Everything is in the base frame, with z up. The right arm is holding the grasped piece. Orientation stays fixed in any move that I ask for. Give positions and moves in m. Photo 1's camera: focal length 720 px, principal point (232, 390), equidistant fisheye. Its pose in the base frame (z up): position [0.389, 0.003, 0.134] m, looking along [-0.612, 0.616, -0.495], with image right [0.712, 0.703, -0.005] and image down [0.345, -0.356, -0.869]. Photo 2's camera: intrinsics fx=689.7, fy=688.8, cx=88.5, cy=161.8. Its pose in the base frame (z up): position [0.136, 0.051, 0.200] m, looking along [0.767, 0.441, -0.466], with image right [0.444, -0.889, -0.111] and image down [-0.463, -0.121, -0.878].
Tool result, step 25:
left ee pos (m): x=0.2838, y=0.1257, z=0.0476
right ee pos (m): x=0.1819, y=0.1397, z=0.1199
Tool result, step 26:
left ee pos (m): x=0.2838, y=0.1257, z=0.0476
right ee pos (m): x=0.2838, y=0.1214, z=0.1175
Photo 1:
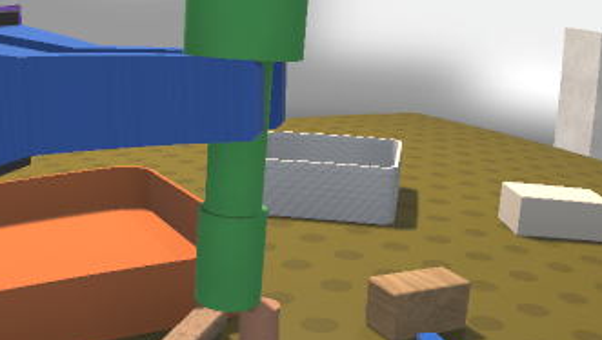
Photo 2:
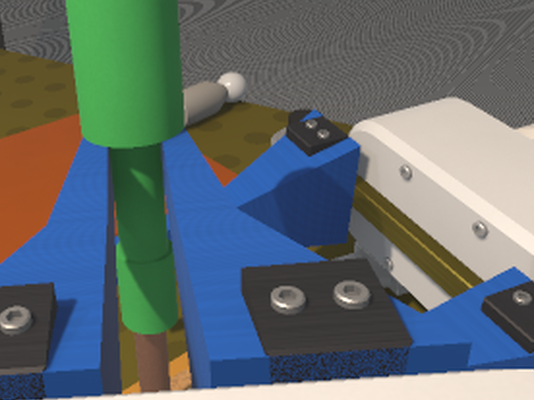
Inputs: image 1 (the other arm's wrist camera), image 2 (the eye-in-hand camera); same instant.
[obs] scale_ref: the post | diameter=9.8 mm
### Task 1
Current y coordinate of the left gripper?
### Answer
0.1257 m
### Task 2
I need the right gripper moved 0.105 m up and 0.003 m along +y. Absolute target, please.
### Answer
x=0.2838, y=0.1244, z=0.2225
